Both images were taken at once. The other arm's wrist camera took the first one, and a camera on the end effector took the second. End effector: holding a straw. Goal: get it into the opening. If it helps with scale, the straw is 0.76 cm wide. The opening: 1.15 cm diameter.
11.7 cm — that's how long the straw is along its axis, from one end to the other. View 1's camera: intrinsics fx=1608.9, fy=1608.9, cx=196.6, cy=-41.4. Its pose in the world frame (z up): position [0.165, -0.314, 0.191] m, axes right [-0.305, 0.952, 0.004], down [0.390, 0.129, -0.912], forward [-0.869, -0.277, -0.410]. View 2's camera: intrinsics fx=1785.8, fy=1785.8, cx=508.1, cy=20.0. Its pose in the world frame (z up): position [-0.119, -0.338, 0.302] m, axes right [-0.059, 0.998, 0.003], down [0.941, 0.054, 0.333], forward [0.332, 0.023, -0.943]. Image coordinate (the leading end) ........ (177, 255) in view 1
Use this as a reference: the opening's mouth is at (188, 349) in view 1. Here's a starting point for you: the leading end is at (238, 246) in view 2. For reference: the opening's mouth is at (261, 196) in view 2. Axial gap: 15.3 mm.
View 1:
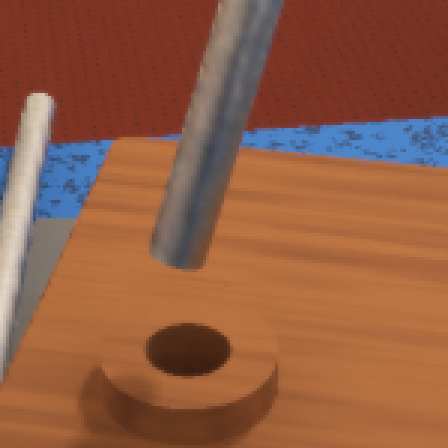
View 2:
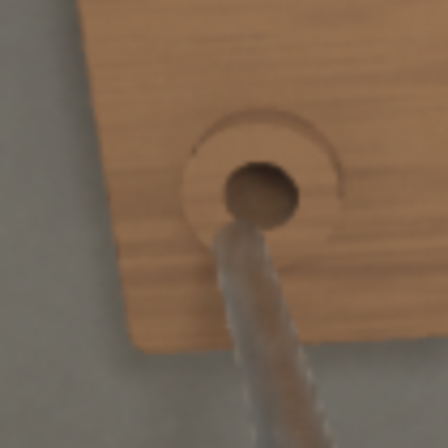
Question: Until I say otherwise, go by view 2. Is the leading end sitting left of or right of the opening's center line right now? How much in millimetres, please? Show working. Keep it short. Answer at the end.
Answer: Leading end at (238, 246), opening at (261, 196)
Gap along the axis ≈ 15.3 mm
Pushed straight in, it lands at (252, 200)
Its miss has a component of 7.0 px left
Scale that way ≈ 6.61 px/mm
Offset = 7.0 / 6.61 = 1.1 mm
Answer: Left, 1.1 mm

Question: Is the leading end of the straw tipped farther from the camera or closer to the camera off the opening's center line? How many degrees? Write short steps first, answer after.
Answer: Leading end at (238, 246)
50 mm back along its center line: (268, 352)
If it were straight, that would be at (179, 437)
The difference has a component of 95.9 px closer to the camera
At about 7.41 px/mm, that's 95.9 / 7.41 = 12.9 mm
Its rear end leans asin(12.9 / 50) = 15° that way, so its leading end points farther from the camera
Answer: Farther, 15 deg

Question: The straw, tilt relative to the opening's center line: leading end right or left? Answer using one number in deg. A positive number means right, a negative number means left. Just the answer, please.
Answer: -8

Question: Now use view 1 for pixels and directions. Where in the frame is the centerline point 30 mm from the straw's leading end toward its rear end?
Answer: (239, 43)

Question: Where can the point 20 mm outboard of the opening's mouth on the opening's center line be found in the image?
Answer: (188, 223)

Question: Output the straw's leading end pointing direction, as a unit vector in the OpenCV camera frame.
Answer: [-0.26, 0.93, 0.26]

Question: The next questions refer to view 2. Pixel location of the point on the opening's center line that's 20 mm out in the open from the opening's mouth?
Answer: (243, 256)

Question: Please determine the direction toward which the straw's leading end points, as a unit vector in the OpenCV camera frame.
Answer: [-0.22, -0.13, 0.97]

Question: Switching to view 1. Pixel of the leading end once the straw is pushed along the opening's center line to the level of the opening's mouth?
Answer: (177, 351)

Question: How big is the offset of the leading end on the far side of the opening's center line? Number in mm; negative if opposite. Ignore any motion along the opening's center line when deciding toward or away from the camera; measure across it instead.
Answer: -0.3
